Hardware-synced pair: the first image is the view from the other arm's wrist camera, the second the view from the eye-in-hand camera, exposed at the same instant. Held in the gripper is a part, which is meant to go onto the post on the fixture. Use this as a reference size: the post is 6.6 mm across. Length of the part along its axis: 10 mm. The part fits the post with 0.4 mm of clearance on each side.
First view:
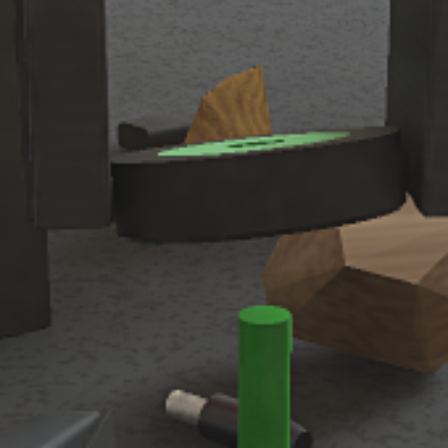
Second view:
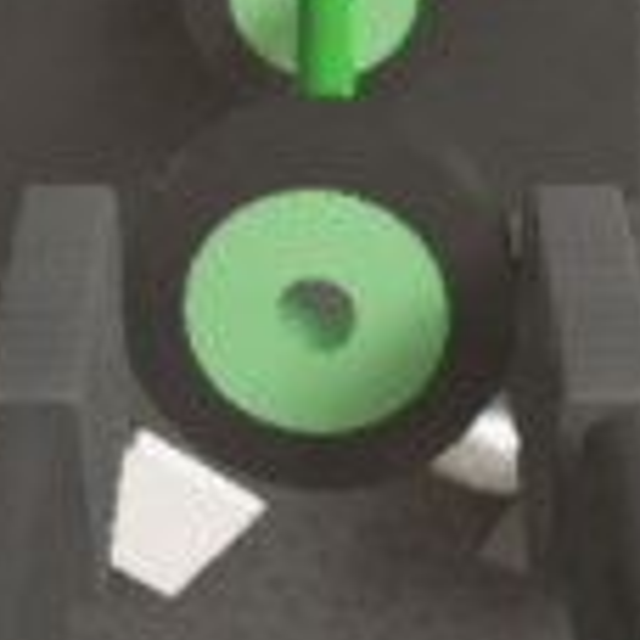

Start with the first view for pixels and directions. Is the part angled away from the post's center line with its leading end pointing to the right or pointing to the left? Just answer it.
right

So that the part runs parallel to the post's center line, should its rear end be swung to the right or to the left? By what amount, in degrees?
right, 7 degrees

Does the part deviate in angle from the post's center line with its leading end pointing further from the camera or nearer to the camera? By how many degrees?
nearer, 11 degrees

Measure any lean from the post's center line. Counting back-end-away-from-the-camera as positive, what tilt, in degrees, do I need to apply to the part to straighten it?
-11 degrees
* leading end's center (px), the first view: (264, 220)
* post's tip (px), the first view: (264, 314)
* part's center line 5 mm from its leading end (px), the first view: (259, 180)
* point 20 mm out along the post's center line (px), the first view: (264, 161)
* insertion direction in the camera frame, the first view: [-0.06, 0.94, 0.33]
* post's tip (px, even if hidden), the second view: (324, 208)
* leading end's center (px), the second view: (325, 275)
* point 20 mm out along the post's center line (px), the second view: (325, 325)
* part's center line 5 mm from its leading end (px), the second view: (320, 295)
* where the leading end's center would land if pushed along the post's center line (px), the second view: (325, 206)
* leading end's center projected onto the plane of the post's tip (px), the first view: (264, 313)

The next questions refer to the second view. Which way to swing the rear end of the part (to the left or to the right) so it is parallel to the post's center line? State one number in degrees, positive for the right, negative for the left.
5
